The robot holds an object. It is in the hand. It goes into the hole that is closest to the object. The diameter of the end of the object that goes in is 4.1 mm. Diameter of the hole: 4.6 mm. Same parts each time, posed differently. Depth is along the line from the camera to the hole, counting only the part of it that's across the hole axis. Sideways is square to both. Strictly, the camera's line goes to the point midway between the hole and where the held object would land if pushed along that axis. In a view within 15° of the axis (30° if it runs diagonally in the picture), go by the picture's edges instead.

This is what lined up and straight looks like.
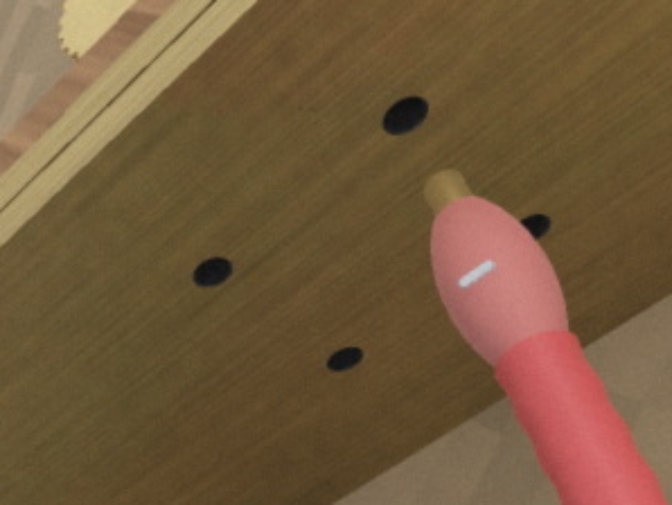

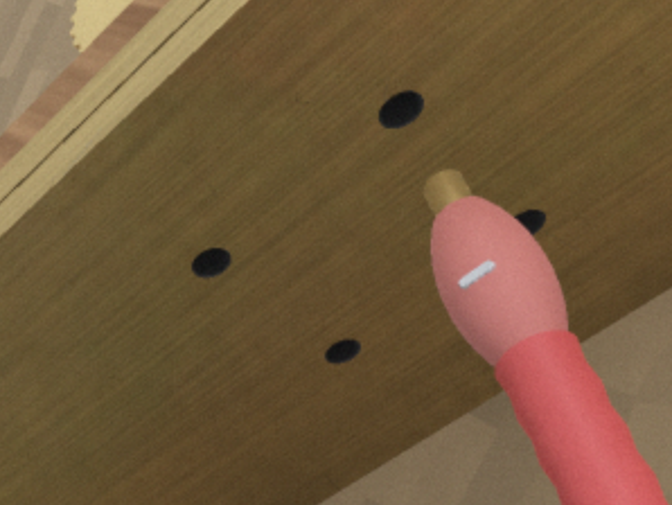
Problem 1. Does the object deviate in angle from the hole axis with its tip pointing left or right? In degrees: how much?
Left, 1°
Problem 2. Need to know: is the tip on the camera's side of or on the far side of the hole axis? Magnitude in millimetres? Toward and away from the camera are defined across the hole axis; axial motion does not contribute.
Camera's side, 1.3 mm
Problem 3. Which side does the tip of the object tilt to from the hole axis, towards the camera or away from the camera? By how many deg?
Towards, 1°
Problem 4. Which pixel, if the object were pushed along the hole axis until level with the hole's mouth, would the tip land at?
(399, 101)
